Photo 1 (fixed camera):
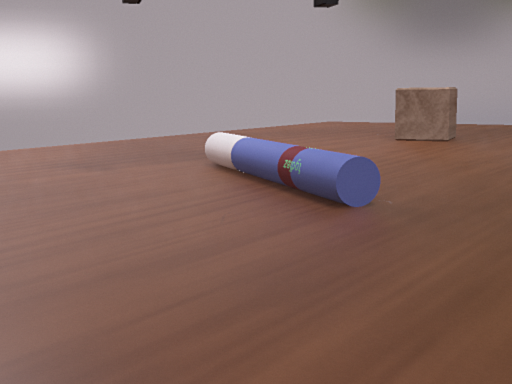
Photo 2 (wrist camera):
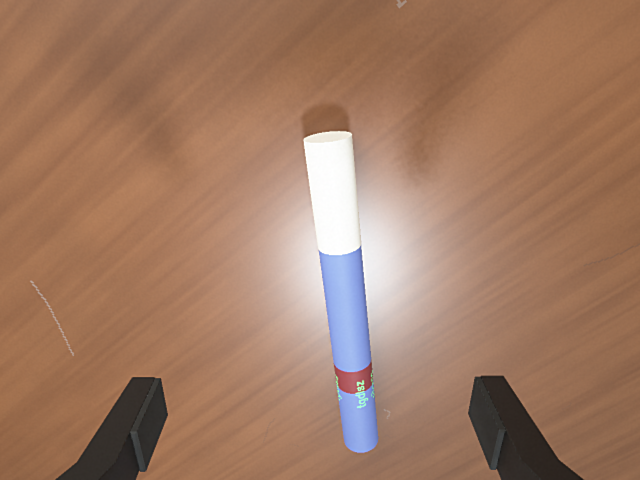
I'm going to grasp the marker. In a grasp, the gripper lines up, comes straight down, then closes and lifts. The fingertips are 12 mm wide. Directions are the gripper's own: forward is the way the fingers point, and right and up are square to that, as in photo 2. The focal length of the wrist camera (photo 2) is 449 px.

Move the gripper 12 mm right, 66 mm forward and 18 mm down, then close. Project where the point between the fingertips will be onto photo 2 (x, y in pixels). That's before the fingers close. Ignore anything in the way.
[347, 308]

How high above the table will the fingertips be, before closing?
7 mm

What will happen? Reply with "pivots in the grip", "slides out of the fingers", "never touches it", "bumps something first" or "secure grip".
secure grip
